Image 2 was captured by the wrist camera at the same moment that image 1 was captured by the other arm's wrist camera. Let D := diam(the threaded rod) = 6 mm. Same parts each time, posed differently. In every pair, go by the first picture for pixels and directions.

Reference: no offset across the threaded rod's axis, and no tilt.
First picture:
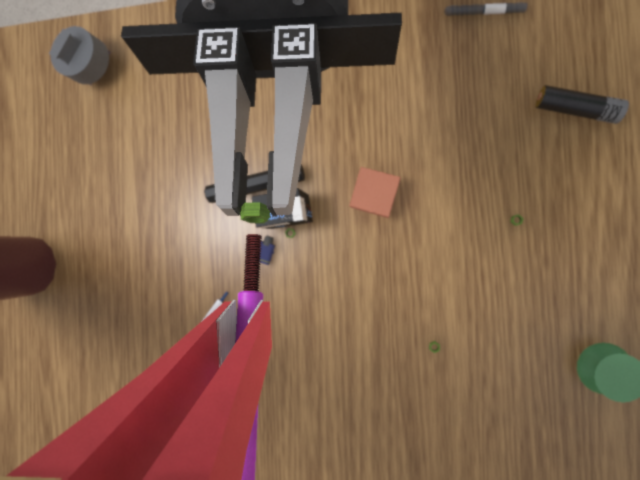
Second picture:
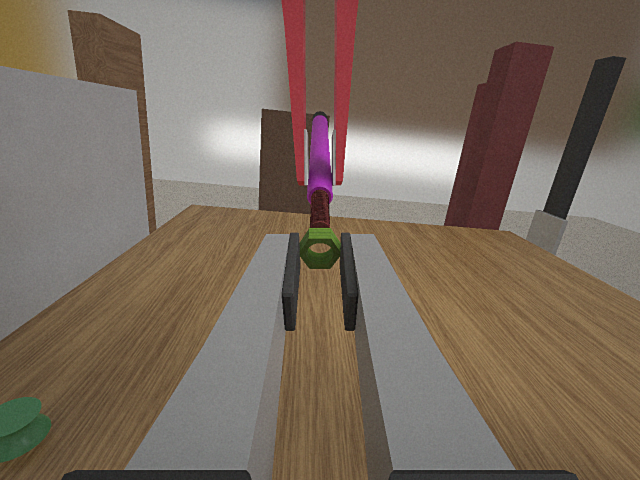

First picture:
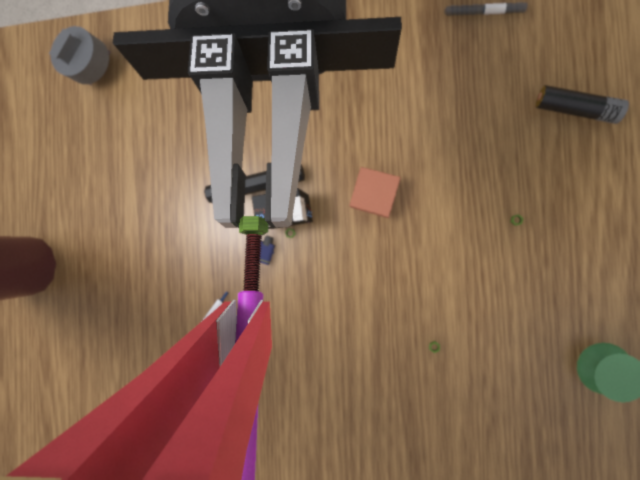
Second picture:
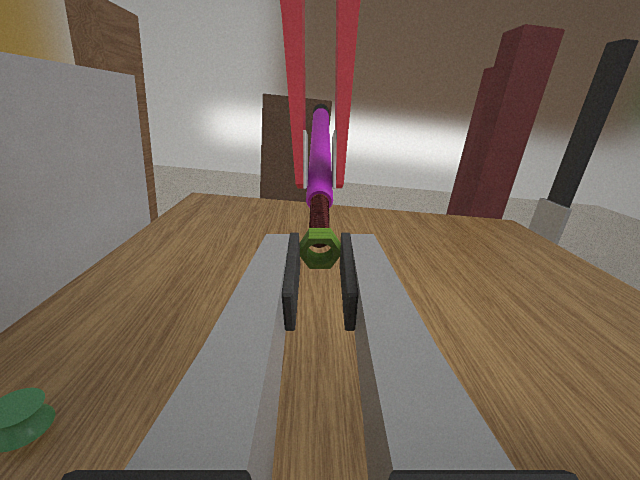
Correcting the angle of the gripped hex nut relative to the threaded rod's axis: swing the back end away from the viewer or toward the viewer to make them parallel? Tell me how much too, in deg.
away, 2.2°

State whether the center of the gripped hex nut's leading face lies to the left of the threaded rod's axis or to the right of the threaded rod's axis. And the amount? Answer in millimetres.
left, 0.2 mm
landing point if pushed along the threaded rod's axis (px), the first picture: (253, 235)

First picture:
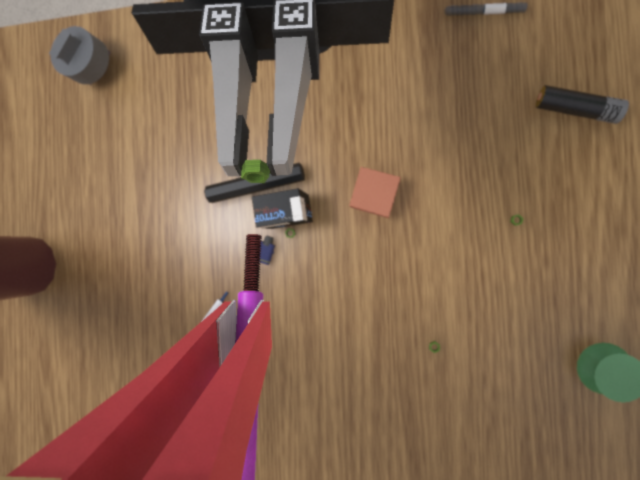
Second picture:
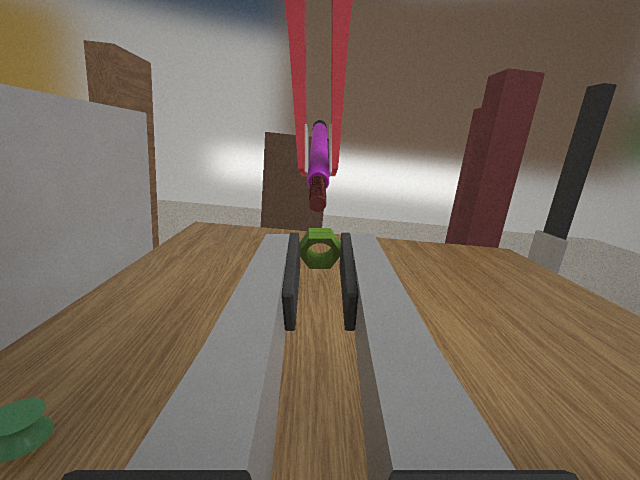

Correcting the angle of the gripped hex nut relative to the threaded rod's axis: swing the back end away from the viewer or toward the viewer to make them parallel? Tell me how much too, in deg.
toward, 3.8°

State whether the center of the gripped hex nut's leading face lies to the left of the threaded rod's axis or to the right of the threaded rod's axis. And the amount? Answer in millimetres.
left, 0.7 mm
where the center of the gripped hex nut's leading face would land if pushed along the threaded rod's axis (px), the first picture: (251, 236)

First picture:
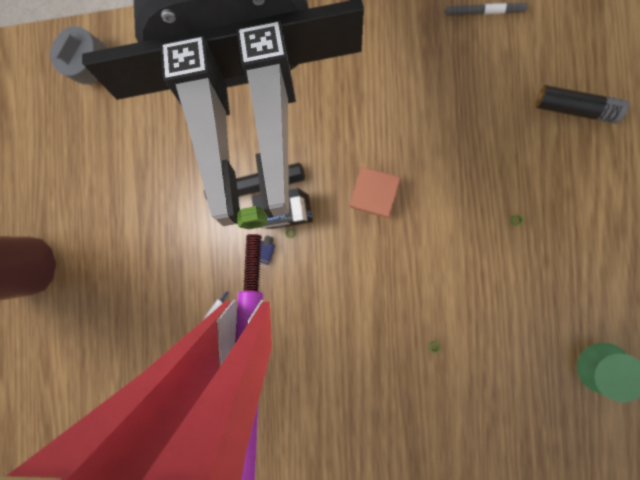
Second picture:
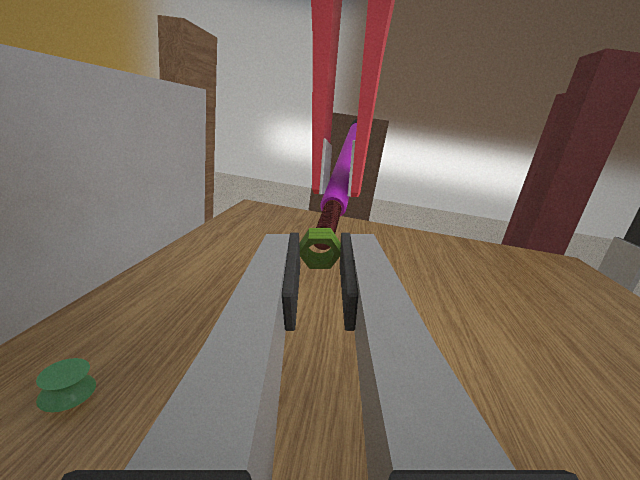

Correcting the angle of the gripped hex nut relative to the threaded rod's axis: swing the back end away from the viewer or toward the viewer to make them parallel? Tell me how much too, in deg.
toward, 3.0°

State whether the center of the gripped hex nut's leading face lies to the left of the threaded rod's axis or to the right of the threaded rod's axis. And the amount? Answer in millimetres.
left, 0.6 mm
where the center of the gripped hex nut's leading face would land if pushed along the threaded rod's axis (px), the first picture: (252, 234)

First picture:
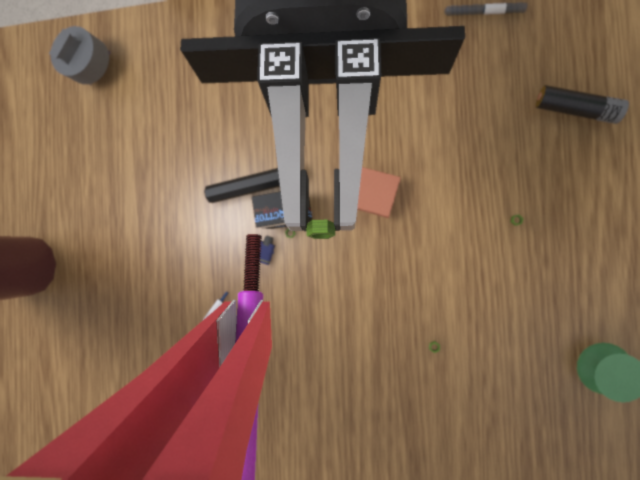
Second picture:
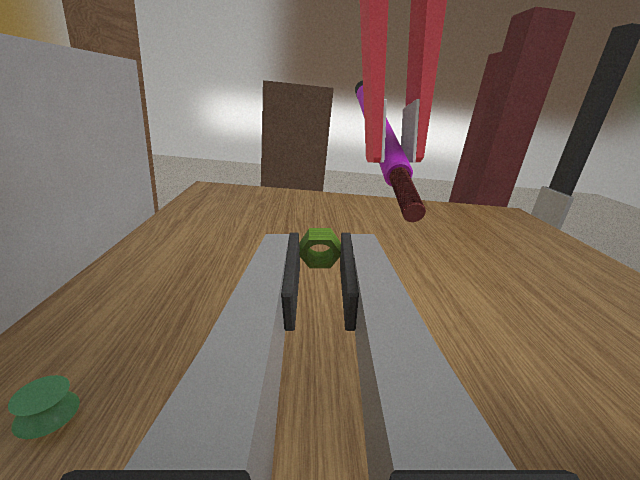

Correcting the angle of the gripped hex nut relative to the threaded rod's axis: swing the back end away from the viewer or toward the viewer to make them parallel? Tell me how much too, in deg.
0.0°

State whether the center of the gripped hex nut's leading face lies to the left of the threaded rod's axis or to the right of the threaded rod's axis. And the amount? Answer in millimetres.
right, 25.0 mm
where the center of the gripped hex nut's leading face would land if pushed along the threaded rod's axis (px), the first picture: (320, 240)
